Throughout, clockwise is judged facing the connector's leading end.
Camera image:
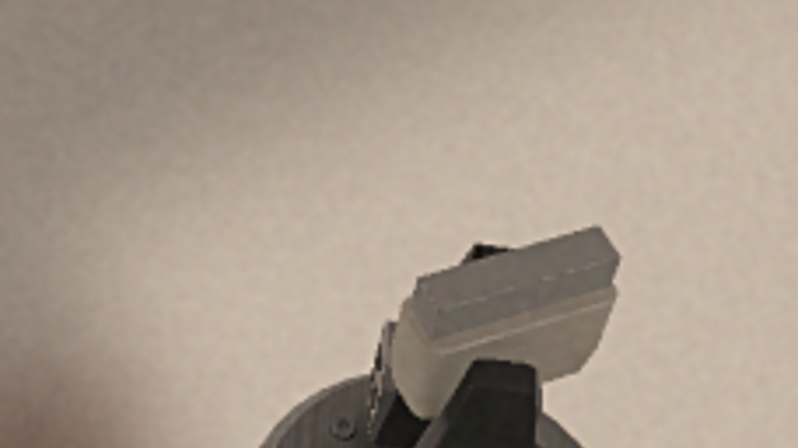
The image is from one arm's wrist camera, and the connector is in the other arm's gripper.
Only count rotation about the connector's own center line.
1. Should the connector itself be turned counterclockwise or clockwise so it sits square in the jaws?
Clockwise
